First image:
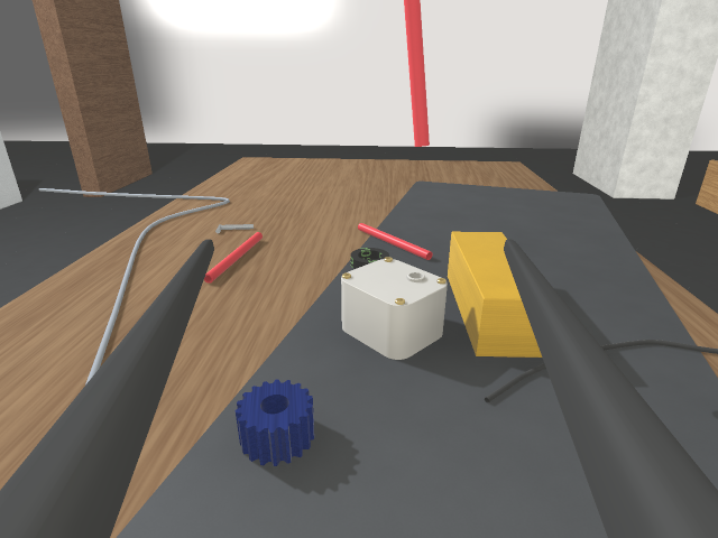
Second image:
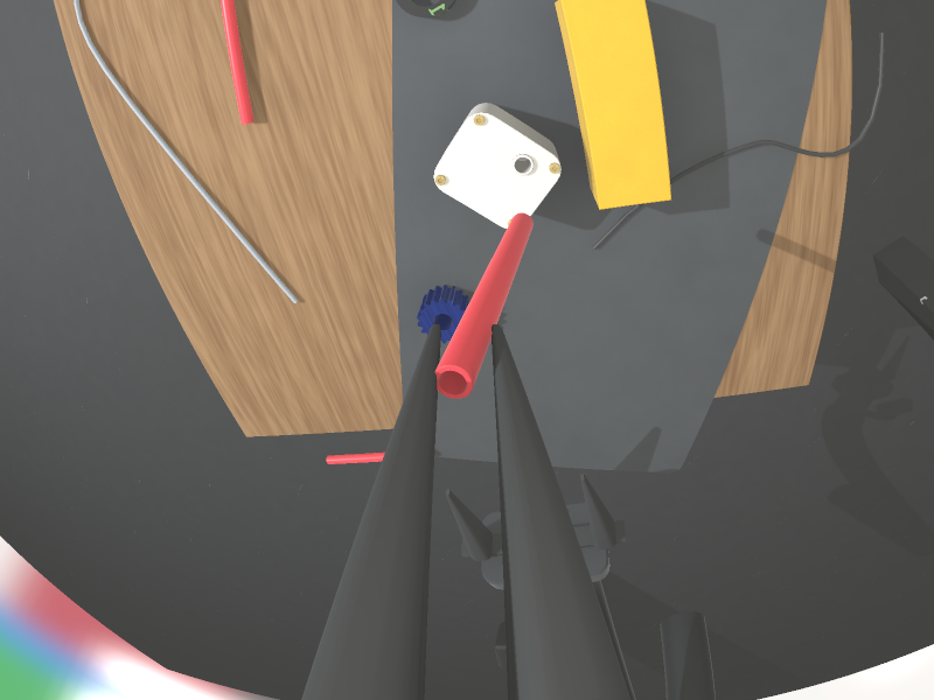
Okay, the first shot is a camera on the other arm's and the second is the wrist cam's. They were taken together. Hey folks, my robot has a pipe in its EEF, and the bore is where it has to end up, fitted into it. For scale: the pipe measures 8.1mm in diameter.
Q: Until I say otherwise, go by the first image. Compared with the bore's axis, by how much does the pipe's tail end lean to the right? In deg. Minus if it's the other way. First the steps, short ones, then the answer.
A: Tip at (422, 145)
50 mm back along its center line: (415, 45)
If it were straight, that would be at (428, 44)
The difference has a component of 13.2 px to the left
At about 1.98 px/mm, that's 13.2 / 1.98 = 6.7 mm
Its tail end leans asin(6.7 / 50) = 8° that way, so its tip points to the right
So: -8

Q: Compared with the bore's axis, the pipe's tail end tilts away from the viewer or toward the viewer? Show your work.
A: If it were straight, the pipe would be seen about 81° from end-on
It's seen about 85° from end-on
Its tail end leans 85 - 81 = 4° away from the viewer, so its tip points toward the viewer
So: away
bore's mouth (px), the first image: (415, 275)
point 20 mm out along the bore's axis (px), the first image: (417, 245)
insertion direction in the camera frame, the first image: [0.00, 0.91, 0.42]
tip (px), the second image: (522, 223)
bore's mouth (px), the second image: (522, 165)
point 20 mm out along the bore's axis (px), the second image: (523, 176)
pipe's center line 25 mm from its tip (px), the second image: (511, 247)
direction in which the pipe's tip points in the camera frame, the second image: [0.23, -0.54, 0.81]
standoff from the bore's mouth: 79.2 mm
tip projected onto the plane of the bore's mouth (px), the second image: (520, 166)
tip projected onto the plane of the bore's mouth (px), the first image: (414, 275)

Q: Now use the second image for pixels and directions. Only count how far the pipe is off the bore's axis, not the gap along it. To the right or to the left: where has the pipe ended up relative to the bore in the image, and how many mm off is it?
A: To the left, 1.0 mm

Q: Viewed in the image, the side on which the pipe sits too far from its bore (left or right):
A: Left
